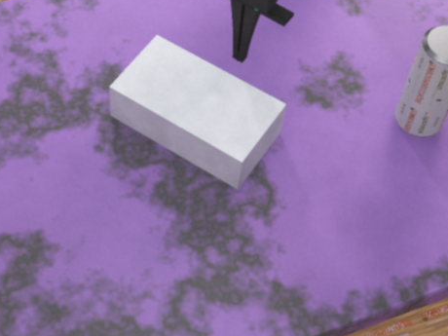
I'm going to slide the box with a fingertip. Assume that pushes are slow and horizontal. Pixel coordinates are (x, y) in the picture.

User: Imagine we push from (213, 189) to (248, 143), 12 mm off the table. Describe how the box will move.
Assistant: It slides, and turns counterclockwise by about 25° (seen from above).
